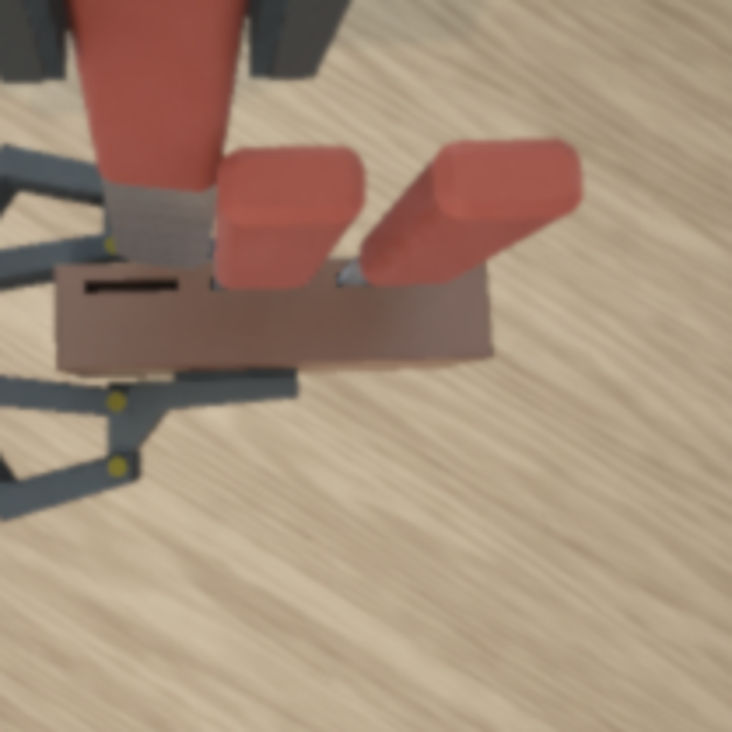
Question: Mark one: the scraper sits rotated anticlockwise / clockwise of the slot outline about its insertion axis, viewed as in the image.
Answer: clockwise
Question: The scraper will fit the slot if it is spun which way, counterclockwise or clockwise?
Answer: counterclockwise
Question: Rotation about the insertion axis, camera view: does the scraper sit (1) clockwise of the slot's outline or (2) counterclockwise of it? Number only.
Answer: 1
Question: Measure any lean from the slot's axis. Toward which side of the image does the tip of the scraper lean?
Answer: Left
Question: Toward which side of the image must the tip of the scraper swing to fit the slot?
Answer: Right
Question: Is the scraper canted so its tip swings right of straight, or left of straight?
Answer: Left
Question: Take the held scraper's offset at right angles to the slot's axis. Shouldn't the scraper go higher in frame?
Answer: No
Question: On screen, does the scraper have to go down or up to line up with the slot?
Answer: Down
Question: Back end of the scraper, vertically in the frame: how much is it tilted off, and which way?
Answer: 5°, up
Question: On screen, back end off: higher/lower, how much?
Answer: Higher, 5°
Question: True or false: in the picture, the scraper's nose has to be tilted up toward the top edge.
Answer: True
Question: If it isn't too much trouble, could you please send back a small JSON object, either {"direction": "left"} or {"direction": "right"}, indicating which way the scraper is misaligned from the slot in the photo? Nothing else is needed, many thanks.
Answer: {"direction": "right"}
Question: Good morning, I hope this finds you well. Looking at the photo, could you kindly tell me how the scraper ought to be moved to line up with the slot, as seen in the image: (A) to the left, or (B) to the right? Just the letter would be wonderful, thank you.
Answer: A
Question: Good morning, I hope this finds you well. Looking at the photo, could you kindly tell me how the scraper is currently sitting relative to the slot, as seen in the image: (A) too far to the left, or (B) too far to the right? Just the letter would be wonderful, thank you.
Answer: B
